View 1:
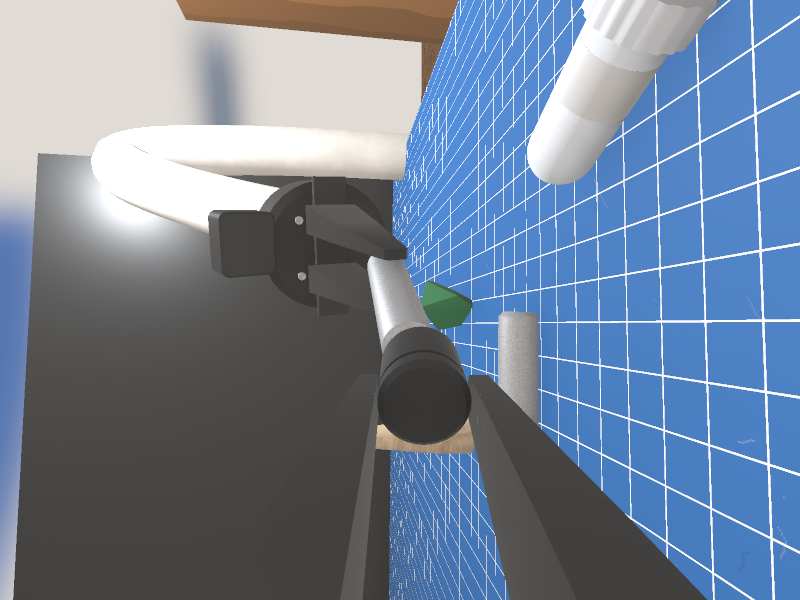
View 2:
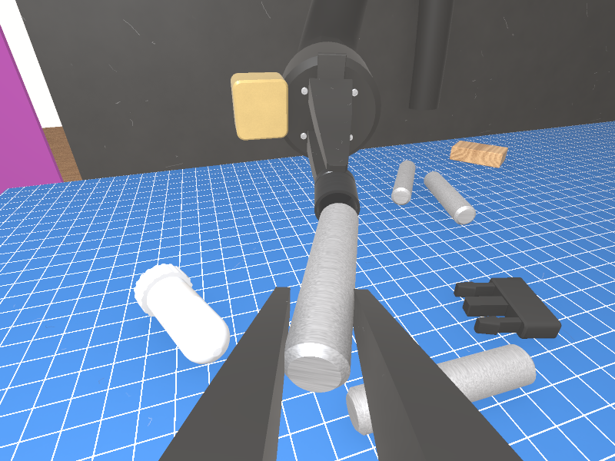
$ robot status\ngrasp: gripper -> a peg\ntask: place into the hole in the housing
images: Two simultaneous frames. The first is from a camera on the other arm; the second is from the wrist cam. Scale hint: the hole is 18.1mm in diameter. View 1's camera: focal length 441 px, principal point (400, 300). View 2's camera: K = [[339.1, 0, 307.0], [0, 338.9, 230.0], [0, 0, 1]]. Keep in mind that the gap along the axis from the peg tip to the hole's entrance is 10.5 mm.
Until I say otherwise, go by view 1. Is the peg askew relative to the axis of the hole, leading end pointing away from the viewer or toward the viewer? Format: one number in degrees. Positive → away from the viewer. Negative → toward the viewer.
9
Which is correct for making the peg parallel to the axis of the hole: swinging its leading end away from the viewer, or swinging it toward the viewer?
Toward
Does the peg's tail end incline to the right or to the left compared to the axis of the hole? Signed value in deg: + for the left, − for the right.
7
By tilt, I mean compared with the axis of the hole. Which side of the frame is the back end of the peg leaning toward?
Left
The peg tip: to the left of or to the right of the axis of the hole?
Left
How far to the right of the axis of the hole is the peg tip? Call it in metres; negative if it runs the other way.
-0.0025
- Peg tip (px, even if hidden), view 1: (410, 349)
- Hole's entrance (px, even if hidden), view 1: (420, 363)
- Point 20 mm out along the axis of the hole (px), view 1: (417, 338)
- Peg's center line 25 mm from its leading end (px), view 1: (399, 314)
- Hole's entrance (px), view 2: (337, 209)
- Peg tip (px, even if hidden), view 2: (339, 218)
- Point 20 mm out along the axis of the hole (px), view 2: (339, 236)
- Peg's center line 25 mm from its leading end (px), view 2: (334, 249)
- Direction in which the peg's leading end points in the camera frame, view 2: [0.16, -0.49, 0.86]
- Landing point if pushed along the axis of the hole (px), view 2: (337, 205)
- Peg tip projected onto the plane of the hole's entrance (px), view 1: (411, 363)
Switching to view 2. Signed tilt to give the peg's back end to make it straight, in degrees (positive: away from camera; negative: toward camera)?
+9°
